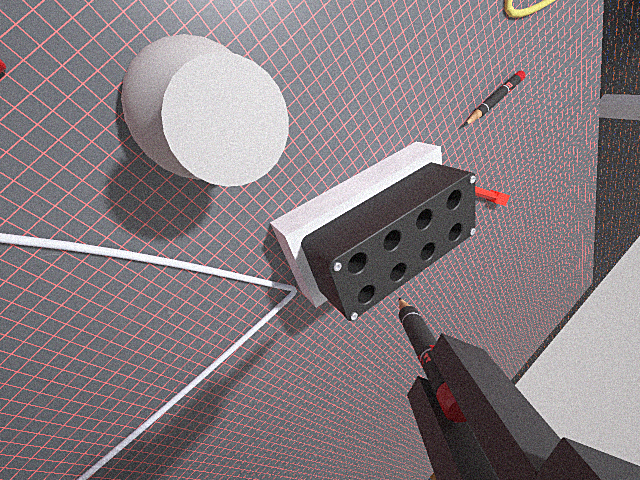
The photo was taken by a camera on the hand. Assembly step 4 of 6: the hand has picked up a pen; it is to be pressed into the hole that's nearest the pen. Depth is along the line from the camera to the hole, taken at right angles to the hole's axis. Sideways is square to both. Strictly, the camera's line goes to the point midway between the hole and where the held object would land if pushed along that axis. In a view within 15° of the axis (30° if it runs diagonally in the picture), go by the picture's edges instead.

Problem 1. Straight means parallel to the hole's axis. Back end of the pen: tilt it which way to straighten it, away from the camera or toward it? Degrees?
Away from the camera, 32°

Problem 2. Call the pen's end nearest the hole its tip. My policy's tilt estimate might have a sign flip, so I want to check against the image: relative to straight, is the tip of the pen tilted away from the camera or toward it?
The tip is tilted away from the camera.

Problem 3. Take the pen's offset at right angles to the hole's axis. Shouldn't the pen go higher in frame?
Yes

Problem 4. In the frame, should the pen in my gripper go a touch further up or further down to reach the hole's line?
up

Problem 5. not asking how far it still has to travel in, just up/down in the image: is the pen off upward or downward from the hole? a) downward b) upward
a
